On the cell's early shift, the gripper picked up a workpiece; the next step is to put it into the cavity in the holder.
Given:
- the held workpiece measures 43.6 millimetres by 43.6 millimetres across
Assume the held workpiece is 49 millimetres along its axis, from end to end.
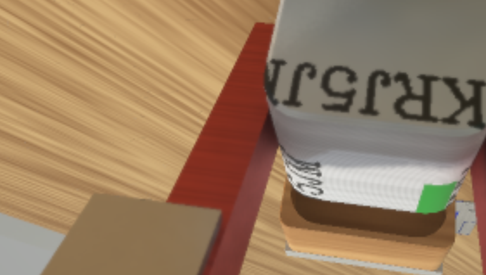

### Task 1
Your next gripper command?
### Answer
It's lined up and straight, so slide it straight in.
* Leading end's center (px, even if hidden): (375, 124)
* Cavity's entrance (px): (372, 152)
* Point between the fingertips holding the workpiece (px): (381, 60)
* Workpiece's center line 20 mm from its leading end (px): (378, 89)
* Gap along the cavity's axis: 20 mm
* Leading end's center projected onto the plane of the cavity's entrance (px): (372, 152)
